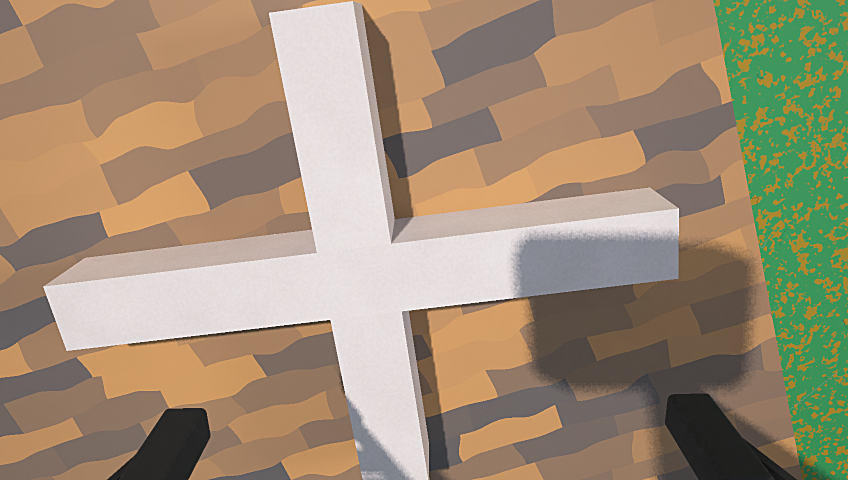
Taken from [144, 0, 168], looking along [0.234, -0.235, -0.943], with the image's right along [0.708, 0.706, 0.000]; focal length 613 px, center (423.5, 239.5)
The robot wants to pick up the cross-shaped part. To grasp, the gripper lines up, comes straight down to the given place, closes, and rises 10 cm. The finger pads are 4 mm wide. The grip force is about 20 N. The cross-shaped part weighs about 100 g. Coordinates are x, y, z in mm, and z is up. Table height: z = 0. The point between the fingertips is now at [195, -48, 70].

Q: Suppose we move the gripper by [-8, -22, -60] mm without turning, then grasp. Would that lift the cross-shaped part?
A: No.

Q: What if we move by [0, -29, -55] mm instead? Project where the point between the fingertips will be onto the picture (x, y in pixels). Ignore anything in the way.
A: [359, 361]
